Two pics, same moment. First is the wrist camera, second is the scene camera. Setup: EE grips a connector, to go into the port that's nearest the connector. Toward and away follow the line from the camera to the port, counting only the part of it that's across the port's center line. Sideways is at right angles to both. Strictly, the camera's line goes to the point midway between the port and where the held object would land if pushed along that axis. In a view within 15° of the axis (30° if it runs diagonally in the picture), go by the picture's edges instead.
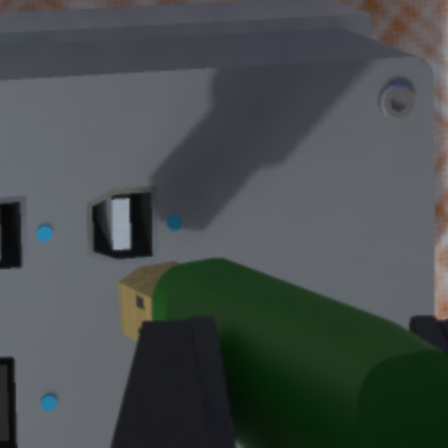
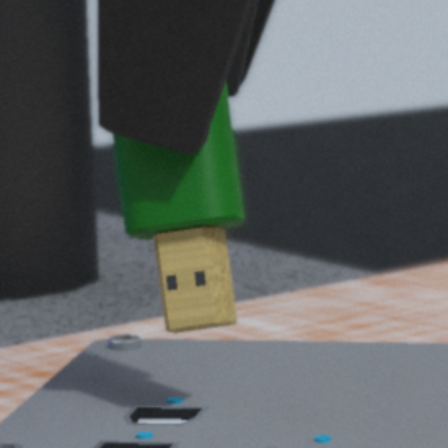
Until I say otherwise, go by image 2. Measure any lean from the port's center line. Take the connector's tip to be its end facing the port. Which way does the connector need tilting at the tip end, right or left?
Left
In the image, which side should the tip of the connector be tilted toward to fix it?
Left
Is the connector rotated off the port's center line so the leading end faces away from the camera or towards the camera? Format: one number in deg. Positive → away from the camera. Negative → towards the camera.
-16
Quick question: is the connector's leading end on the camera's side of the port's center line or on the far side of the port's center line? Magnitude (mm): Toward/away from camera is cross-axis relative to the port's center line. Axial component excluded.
Camera's side, 0.6 mm
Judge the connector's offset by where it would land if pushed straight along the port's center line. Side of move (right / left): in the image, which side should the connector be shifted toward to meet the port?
Left
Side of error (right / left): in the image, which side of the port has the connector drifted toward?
Right
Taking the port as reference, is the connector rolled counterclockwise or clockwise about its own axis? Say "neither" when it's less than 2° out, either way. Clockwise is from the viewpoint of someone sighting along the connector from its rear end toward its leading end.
neither
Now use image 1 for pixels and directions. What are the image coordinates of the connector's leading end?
[147, 301]
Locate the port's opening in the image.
[122, 226]
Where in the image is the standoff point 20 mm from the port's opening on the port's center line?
[162, 292]
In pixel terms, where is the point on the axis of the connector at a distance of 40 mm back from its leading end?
[375, 418]
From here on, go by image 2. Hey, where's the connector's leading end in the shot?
[199, 328]
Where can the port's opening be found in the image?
[163, 415]
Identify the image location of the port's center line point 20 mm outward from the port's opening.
[156, 255]
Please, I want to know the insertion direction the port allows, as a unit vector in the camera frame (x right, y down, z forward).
[0.01, 0.97, 0.25]
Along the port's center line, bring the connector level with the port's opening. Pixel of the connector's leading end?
[202, 415]
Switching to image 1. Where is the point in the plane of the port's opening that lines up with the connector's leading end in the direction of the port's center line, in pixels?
[126, 264]
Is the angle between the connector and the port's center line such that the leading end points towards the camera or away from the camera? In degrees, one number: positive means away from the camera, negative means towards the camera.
1
